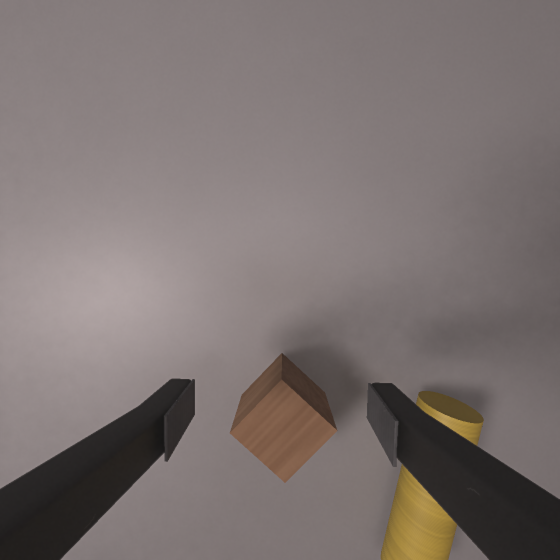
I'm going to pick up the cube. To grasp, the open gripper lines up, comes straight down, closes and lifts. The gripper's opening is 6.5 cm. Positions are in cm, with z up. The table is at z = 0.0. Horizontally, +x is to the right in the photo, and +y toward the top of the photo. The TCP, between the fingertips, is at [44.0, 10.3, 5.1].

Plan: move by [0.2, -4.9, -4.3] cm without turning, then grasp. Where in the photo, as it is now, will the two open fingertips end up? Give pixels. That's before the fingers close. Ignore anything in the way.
[226, 441] and [342, 444]

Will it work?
No
